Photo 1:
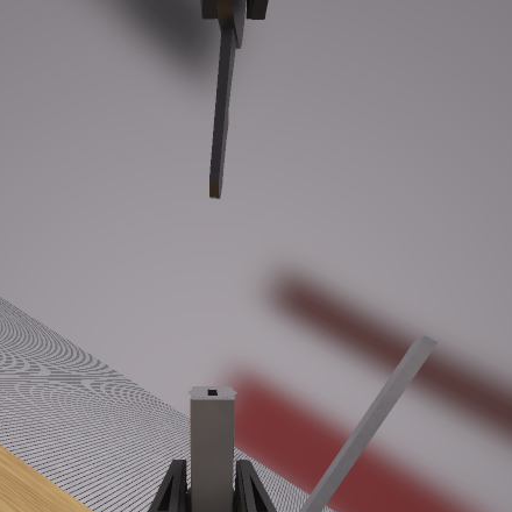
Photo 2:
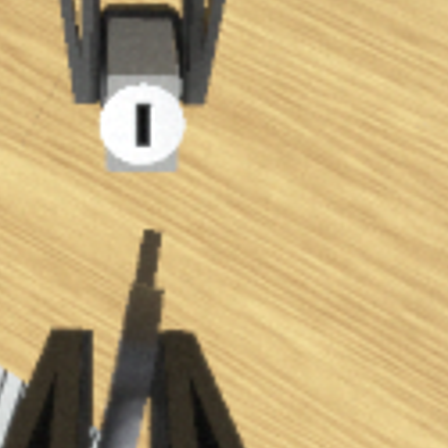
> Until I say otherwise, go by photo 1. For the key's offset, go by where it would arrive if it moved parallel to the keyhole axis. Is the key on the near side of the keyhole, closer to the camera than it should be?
Yes
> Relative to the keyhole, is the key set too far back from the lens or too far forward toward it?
Too far forward toward the lens, 1.4 mm.
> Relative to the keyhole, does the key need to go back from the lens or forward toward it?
Back from the lens, 1.4 mm.
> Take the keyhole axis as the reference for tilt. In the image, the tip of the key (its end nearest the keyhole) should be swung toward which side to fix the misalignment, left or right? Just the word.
right
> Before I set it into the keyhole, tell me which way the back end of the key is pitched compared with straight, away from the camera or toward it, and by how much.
Toward the camera by 4°
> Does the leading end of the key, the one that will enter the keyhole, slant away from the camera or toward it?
away
